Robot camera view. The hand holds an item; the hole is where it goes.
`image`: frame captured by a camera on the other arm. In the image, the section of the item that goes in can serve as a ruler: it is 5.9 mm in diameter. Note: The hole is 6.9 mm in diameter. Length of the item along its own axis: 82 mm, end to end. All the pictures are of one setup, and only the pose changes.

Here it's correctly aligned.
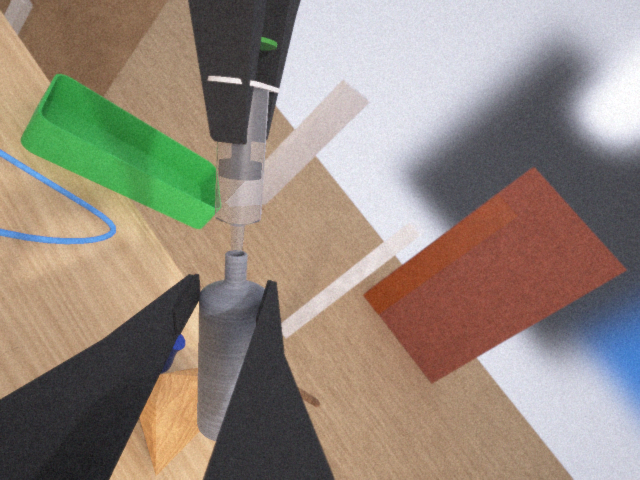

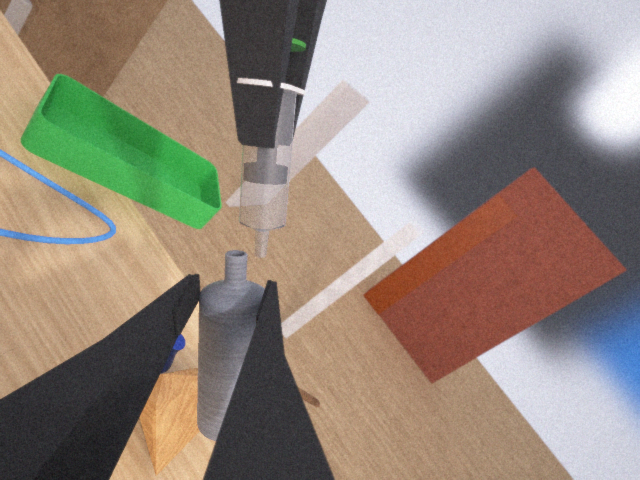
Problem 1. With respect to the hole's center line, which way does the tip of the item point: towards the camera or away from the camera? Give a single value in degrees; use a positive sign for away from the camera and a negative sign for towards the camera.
0.0
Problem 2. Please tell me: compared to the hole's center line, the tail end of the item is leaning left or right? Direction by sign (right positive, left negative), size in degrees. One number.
0.0
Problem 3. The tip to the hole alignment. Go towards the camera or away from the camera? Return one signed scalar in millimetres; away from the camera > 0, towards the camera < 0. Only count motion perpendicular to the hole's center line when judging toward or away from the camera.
5.6
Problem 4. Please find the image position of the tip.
(260, 255)
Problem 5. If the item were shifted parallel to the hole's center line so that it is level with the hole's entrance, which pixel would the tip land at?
(260, 259)

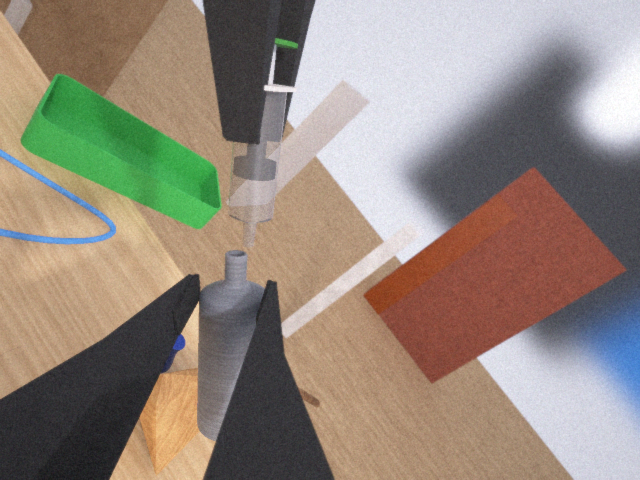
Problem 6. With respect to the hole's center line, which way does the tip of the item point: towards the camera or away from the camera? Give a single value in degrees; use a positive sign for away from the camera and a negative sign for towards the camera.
6.0
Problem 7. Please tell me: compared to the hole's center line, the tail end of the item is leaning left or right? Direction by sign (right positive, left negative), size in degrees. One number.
1.8
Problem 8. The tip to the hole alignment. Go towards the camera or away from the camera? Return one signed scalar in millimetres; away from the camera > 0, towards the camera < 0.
-4.3
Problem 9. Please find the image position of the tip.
(247, 245)
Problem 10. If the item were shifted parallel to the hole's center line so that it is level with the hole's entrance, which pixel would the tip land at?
(247, 250)
